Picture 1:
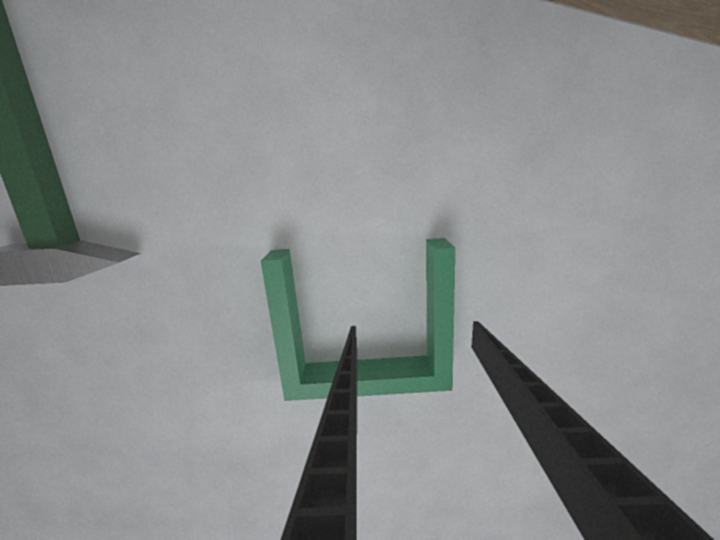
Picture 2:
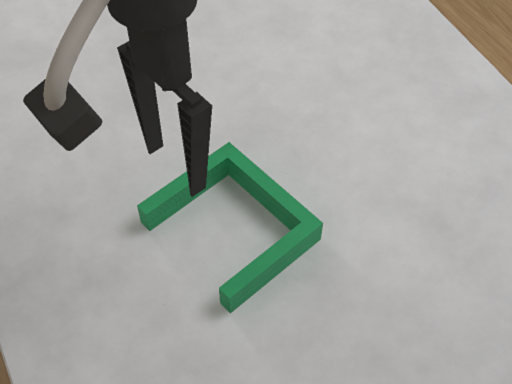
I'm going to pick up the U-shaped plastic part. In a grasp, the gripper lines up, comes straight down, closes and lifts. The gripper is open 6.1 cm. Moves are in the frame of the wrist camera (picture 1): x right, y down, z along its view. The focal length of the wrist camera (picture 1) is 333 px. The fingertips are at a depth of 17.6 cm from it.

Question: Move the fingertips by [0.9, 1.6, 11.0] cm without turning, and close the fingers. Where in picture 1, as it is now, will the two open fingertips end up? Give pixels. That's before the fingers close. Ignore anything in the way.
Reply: [368, 330] and [439, 328]

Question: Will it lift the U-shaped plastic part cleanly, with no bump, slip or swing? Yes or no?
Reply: No

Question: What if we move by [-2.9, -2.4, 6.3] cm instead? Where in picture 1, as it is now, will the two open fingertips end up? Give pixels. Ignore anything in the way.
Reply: [316, 287] and [401, 283]

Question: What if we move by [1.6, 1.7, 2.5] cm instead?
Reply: [383, 358] and [484, 354]

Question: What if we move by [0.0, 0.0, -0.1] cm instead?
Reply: [356, 339] and [472, 334]

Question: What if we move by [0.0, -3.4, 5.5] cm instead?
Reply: [357, 273] and [445, 269]

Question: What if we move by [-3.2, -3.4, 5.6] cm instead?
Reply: [311, 273] and [398, 270]

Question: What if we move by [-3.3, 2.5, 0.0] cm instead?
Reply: [295, 385] and [410, 381]

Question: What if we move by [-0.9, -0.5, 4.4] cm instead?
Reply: [343, 317] and [436, 314]

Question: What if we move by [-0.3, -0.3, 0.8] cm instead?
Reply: [350, 330] and [461, 325]
